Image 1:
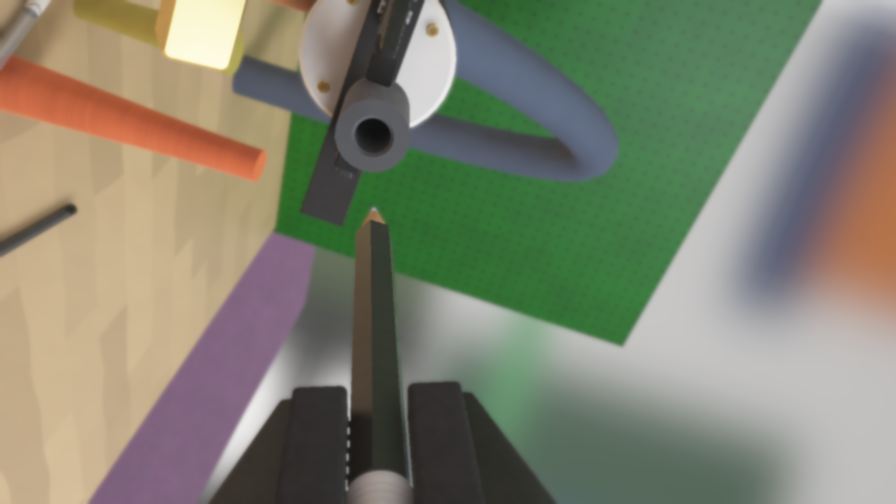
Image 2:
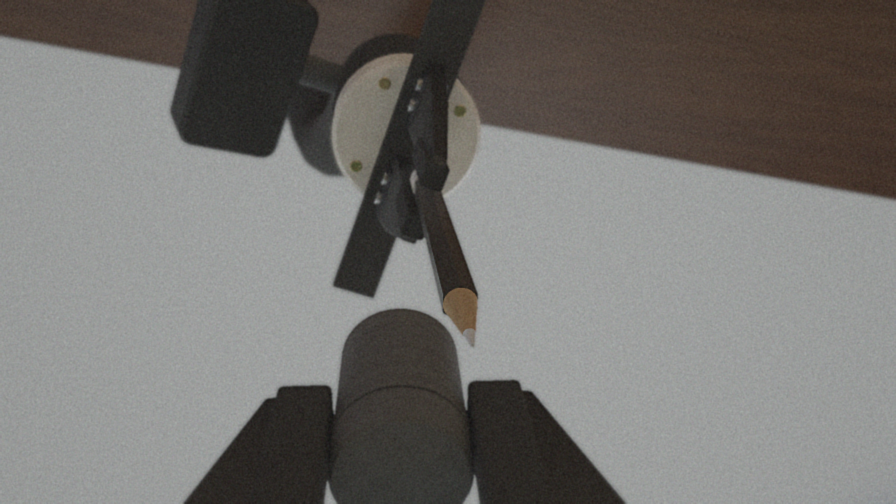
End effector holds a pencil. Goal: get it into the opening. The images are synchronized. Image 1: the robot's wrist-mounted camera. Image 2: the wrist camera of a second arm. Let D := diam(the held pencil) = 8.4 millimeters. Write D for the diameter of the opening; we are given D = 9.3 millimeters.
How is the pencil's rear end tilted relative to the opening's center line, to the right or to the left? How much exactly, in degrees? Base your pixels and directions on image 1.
right, 3°
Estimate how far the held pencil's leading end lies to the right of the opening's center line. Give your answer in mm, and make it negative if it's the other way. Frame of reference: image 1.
2.7
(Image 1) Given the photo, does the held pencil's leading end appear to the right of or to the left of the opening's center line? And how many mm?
right, 2.7 mm
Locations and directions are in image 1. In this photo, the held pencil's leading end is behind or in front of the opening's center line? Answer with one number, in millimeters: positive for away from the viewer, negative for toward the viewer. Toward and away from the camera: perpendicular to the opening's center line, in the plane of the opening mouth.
14.3
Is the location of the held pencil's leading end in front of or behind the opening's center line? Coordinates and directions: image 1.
behind
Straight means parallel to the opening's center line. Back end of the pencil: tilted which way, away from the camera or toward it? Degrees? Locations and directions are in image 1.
Toward the camera, 2°
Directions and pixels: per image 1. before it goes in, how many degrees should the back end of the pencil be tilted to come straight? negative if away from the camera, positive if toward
-2°
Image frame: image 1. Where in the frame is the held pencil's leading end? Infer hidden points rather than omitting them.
(373, 208)
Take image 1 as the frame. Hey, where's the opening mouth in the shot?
(372, 136)
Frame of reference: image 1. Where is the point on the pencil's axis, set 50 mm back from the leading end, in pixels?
(375, 302)
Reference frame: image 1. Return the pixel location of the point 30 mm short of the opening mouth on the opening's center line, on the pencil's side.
(366, 175)
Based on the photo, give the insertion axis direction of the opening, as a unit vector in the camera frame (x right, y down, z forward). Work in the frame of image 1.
[-0.05, -0.43, 0.90]
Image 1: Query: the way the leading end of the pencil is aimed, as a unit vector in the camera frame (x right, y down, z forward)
[-0.10, -0.40, 0.91]
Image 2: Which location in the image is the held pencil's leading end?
(472, 345)
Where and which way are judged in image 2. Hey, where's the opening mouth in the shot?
(399, 359)
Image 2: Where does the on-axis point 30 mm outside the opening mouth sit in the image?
(398, 279)
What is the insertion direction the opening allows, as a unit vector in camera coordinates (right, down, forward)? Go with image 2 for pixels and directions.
[0.07, 0.40, -0.91]
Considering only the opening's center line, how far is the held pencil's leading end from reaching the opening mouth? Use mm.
13.1 mm
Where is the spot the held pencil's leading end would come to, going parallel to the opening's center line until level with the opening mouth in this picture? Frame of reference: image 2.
(480, 385)
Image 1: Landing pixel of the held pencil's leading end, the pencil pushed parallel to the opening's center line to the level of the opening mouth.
(375, 190)
